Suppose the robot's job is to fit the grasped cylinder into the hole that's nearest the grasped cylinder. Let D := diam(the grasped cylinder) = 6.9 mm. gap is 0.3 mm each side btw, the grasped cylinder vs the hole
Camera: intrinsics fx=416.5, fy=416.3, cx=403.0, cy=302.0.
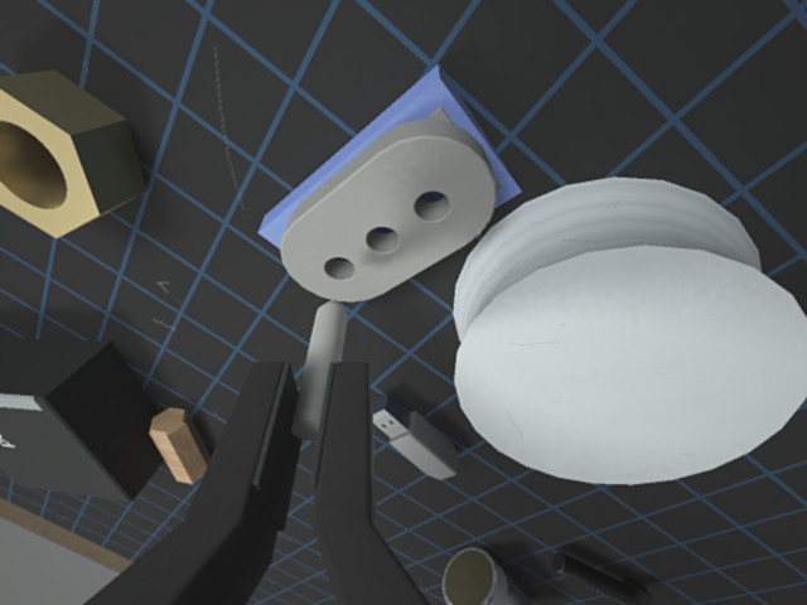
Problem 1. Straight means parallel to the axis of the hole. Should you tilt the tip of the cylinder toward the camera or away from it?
toward
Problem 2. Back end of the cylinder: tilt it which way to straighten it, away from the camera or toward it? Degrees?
Away from the camera, 5°
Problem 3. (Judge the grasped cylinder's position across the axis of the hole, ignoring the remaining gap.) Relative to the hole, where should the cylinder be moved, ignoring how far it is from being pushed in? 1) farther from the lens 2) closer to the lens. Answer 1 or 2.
2
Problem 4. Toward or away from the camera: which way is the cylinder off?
Away from the camera
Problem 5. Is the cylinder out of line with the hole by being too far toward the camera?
No
